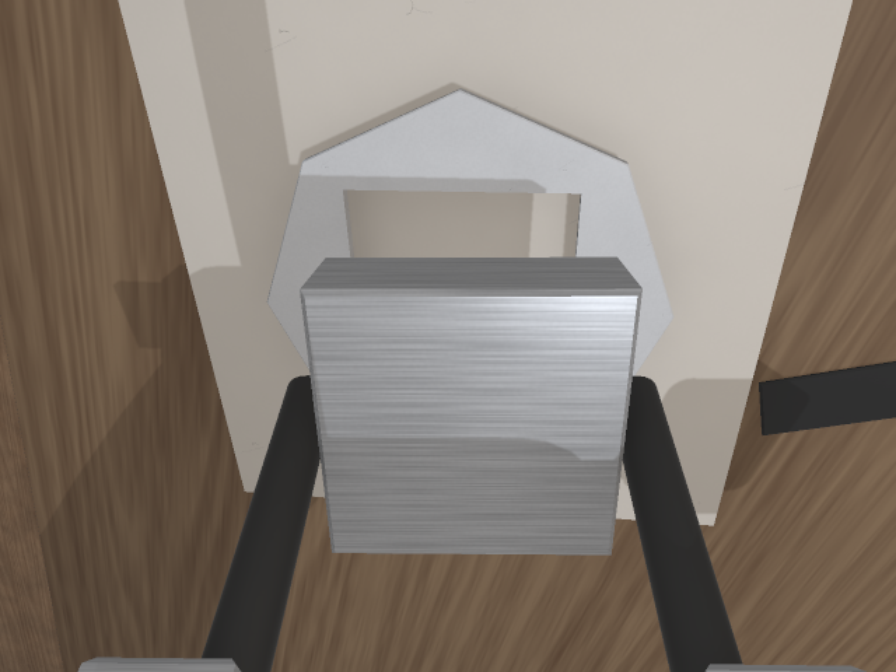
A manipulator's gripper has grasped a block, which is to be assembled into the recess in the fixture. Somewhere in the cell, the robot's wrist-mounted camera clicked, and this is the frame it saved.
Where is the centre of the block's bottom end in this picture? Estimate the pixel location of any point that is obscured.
(471, 384)
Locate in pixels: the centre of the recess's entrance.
(461, 300)
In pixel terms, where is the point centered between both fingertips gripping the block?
(470, 388)
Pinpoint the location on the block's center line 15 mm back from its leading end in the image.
(470, 422)
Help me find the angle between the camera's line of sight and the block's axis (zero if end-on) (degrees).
28
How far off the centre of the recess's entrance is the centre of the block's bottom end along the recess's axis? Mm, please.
48.7 mm
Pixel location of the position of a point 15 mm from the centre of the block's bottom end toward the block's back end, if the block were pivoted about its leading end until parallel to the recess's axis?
(463, 428)
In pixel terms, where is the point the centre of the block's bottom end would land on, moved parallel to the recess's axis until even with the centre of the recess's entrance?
(488, 288)
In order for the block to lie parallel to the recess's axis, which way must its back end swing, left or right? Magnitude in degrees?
4° left
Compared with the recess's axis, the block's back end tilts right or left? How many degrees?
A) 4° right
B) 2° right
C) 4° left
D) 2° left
A
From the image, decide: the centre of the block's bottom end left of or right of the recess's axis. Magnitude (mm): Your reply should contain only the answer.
6.7 mm right
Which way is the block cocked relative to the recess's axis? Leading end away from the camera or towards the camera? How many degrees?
7° away
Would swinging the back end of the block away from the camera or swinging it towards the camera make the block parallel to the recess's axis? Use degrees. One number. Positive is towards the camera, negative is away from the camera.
-7
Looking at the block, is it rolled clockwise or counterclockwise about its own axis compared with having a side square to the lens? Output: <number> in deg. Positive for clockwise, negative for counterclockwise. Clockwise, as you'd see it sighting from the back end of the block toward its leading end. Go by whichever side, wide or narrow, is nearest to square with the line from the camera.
-1
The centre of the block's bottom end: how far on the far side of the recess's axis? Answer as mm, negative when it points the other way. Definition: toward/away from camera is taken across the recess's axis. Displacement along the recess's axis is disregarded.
-5.5
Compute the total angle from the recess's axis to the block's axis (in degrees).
8
